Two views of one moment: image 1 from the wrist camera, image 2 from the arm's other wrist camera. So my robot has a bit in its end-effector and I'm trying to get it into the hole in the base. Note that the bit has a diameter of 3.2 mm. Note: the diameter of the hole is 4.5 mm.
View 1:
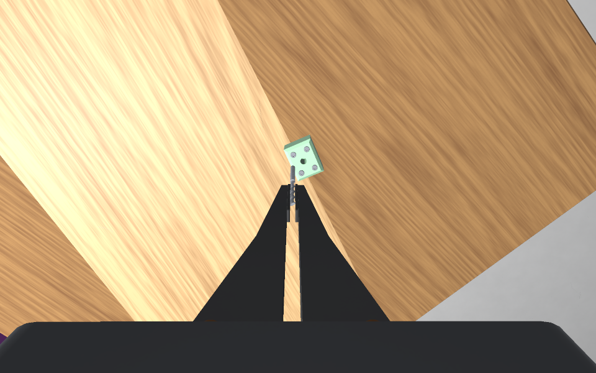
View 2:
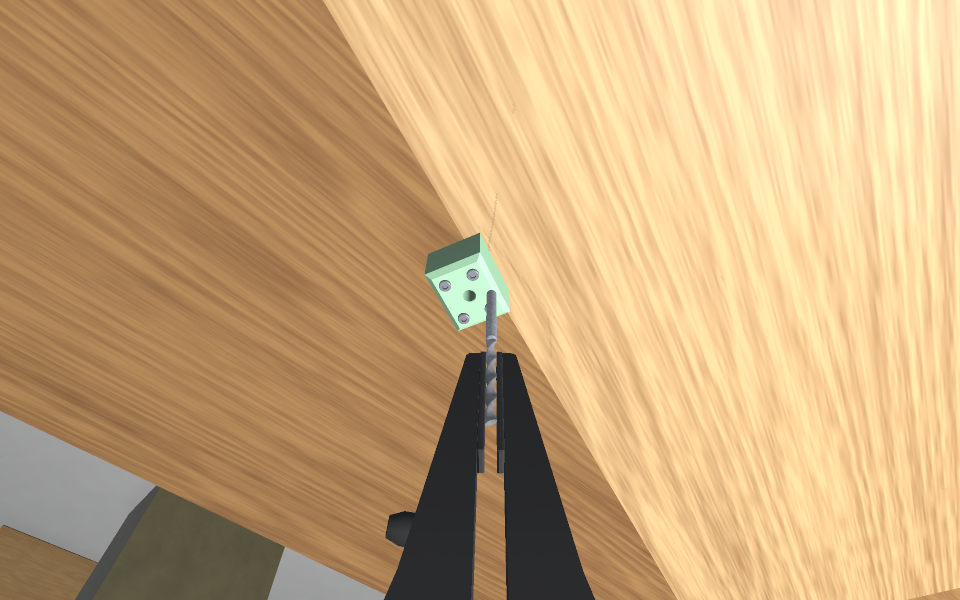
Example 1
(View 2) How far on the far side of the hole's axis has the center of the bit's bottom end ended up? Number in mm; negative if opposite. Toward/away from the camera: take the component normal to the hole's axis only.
-4
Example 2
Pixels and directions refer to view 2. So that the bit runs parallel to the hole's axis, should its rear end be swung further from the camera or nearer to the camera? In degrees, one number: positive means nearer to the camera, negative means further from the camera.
-3
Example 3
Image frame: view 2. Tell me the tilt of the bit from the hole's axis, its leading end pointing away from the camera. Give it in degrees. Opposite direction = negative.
3
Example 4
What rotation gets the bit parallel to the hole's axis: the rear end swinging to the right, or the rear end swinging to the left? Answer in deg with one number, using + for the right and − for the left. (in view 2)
1
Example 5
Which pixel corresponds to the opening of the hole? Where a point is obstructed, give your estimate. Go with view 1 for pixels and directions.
[303, 161]
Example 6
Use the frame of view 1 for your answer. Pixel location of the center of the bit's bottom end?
[292, 167]
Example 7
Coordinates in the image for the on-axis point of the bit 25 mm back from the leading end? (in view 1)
[292, 180]
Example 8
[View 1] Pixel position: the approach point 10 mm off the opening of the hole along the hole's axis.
[303, 165]
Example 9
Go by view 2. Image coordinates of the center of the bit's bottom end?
[491, 293]
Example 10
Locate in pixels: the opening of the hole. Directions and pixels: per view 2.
[468, 296]
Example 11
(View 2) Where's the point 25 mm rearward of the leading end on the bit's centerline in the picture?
[491, 336]
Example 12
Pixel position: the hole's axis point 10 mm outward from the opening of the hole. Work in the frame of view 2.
[468, 312]
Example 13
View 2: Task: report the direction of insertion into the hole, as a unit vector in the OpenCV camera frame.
[0.00, -0.54, 0.84]
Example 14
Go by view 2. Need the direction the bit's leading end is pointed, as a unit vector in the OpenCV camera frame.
[0.02, -0.50, 0.86]
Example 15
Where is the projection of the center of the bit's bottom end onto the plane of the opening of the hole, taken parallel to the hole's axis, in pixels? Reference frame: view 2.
[491, 287]
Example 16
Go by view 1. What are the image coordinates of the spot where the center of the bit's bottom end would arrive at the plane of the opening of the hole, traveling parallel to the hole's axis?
[292, 165]
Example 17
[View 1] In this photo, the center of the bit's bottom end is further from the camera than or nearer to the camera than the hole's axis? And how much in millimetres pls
4 mm further
